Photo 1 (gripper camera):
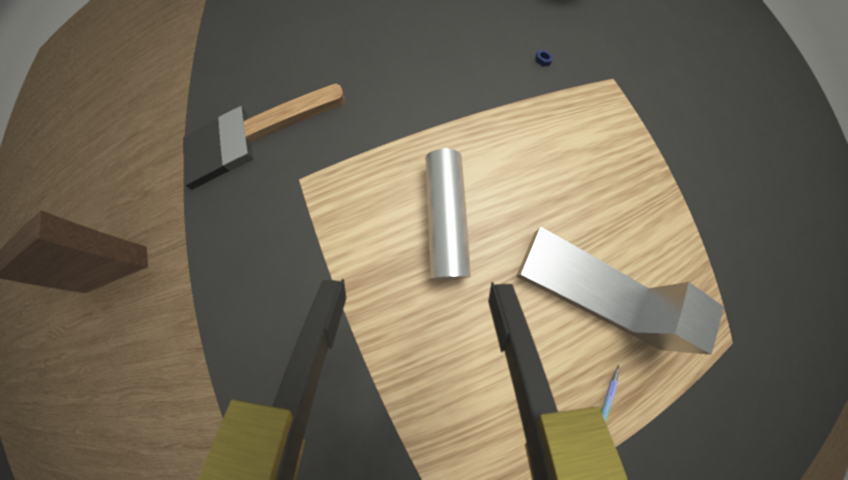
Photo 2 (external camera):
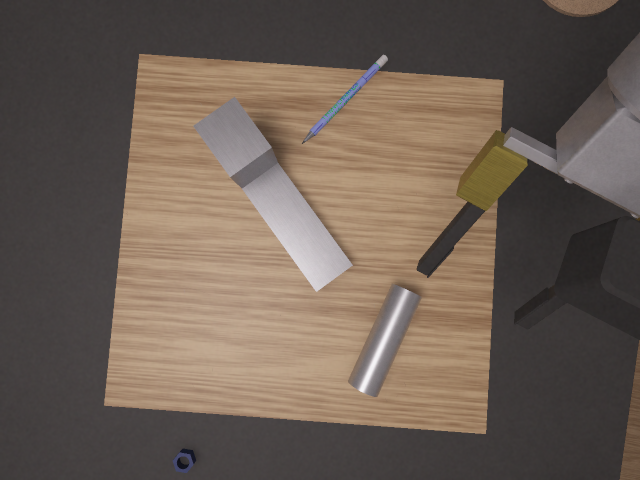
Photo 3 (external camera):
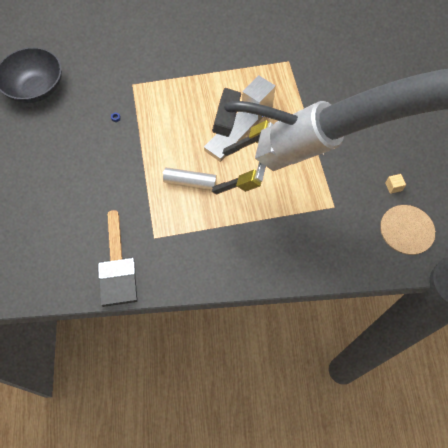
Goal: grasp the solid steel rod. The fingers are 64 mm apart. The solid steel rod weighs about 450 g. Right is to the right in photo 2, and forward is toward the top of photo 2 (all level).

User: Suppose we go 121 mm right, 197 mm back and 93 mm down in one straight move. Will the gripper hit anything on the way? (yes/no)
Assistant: yes
